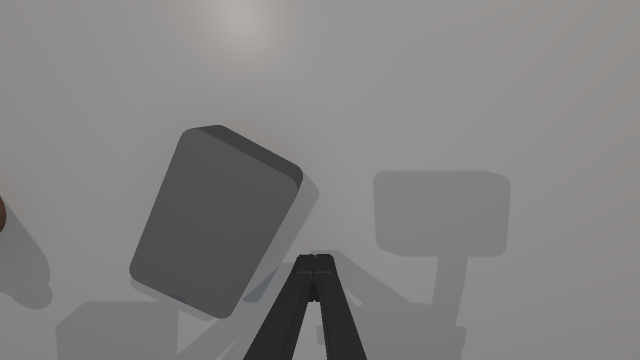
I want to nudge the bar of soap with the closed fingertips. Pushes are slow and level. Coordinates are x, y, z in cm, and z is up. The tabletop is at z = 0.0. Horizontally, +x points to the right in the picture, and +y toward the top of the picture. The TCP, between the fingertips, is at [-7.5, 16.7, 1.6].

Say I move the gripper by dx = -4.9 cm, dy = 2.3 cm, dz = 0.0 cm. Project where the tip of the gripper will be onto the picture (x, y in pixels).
[227, 229]

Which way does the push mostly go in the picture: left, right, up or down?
left

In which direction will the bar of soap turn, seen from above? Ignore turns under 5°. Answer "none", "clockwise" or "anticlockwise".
none
